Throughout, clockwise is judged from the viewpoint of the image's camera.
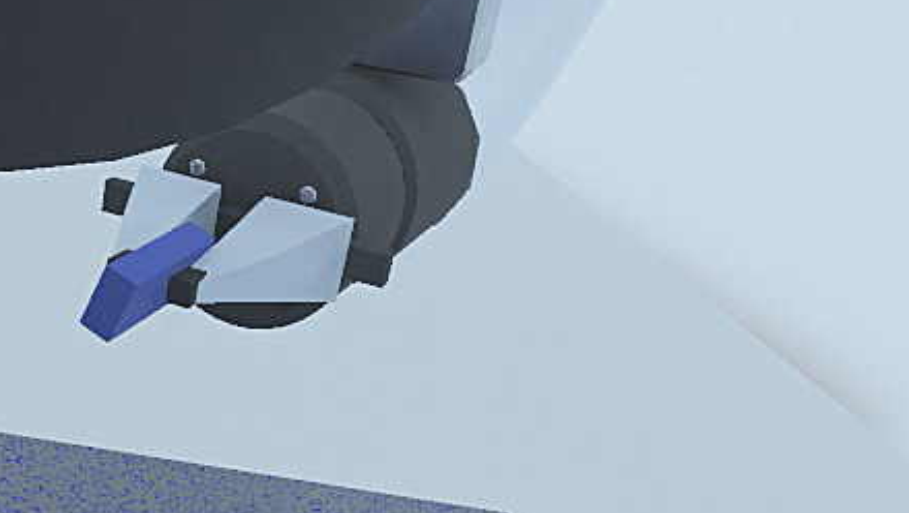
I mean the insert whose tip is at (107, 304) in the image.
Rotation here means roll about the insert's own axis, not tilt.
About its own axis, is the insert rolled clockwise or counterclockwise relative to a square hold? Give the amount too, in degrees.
18° clockwise
